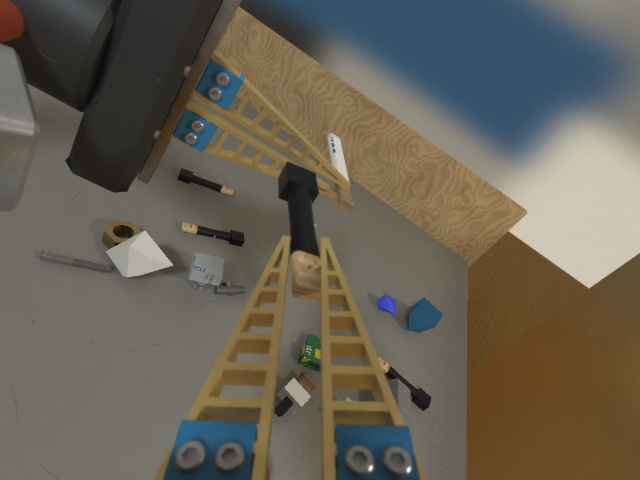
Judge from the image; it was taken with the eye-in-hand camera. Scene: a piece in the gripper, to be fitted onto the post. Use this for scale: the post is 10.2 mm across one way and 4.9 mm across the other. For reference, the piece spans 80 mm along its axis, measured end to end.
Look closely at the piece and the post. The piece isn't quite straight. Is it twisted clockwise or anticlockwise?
anticlockwise
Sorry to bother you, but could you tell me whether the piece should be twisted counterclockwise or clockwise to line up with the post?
Clockwise
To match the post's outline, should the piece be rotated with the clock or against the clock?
with
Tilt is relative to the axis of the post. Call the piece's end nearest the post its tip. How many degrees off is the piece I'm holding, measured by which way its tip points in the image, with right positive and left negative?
-3°
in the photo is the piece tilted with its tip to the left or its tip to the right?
left
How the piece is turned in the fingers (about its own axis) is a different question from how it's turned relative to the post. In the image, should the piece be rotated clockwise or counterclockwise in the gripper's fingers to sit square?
counterclockwise
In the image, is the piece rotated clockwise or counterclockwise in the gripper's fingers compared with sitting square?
clockwise
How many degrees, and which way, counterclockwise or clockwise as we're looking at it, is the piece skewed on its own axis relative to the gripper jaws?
26 degrees clockwise
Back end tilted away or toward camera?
away
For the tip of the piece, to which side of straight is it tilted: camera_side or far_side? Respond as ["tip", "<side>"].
["tip", "camera_side"]
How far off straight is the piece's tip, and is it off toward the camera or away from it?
5°, toward the camera
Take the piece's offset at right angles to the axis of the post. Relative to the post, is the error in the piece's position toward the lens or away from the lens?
Toward the lens
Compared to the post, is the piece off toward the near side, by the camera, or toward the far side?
Toward the near side, 23.2 mm.
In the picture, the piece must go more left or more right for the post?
More right
